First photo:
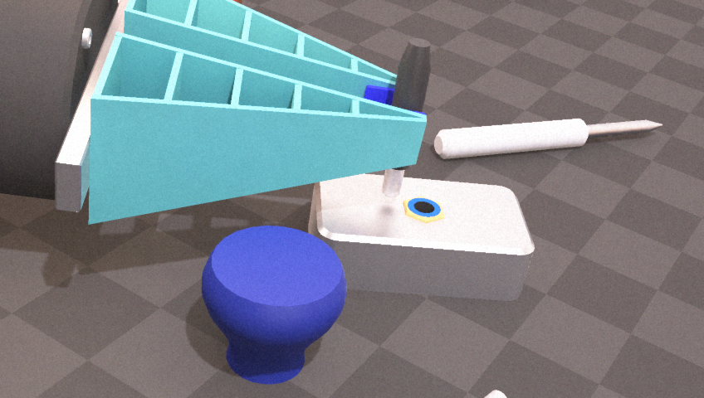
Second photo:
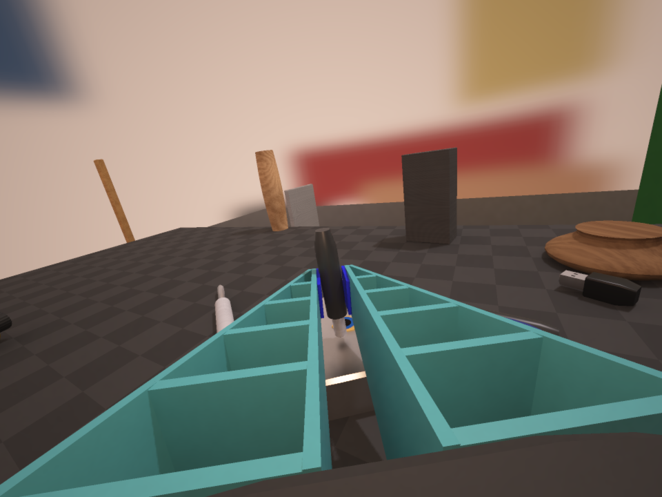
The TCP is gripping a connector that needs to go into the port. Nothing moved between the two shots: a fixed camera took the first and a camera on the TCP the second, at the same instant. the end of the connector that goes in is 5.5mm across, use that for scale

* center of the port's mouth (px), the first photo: (424, 207)
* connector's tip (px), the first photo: (390, 194)
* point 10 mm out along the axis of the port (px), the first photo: (430, 178)
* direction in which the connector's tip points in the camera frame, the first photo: [-0.14, 0.84, 0.53]
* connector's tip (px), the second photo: (340, 334)
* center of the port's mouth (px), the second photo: (344, 322)
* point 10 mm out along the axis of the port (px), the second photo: (342, 304)
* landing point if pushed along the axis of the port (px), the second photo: (341, 337)
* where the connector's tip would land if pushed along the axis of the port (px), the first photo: (389, 198)
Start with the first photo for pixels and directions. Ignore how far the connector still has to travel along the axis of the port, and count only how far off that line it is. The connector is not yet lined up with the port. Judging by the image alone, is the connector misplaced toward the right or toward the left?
Toward the left
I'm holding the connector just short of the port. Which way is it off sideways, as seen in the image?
Left.
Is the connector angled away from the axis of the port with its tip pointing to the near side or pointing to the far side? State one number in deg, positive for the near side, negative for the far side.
1
